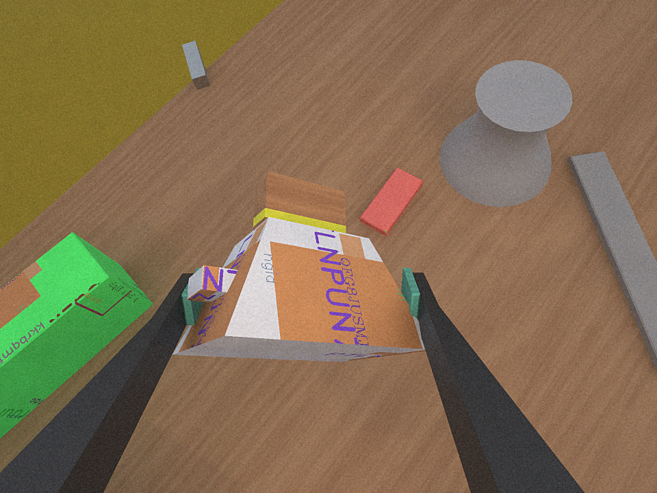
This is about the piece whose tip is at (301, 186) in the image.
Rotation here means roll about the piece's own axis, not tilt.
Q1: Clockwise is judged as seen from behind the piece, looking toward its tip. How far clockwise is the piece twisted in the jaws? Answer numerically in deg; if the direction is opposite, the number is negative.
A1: 31
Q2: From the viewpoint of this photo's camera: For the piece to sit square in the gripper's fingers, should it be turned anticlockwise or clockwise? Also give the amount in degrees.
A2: Anticlockwise, 31°
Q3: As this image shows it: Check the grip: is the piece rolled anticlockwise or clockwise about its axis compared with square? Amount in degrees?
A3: Clockwise, 31°
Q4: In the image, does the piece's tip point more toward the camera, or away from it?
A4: Away
